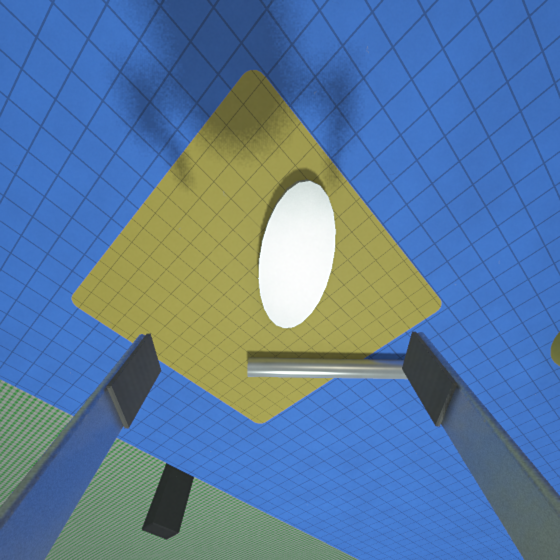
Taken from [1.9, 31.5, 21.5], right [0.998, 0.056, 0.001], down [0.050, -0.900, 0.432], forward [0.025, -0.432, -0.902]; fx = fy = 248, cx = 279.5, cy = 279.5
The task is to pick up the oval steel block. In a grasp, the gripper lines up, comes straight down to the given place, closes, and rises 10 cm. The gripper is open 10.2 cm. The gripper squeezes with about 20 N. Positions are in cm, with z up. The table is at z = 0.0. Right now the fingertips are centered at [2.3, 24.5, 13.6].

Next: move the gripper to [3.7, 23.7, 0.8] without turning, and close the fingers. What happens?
It's held firmly, and lifts cleanly.
